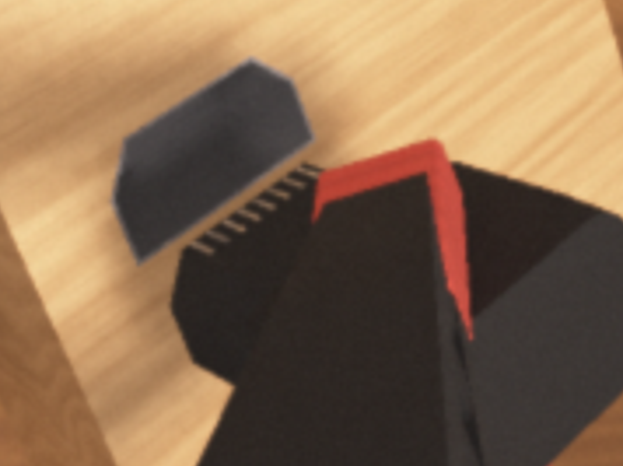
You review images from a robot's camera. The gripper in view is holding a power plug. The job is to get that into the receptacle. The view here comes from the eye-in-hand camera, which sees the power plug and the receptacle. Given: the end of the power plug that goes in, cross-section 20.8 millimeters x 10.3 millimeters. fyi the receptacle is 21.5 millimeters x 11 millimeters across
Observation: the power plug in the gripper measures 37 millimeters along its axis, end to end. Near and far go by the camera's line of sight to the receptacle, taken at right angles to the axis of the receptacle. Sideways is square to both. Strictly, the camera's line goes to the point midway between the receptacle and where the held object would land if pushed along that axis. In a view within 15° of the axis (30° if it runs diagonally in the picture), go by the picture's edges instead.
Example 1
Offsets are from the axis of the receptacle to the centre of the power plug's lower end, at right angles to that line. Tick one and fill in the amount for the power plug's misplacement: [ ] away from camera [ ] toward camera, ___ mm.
Away from camera, 4.9 mm
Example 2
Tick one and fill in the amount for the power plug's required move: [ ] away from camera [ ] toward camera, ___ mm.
Toward camera, 4.9 mm
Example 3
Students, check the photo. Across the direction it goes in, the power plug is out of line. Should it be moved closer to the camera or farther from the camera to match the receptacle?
Closer
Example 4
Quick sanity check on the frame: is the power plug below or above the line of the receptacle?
Below
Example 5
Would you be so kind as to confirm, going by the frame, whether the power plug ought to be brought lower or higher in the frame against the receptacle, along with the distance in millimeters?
Higher, 7.0 mm
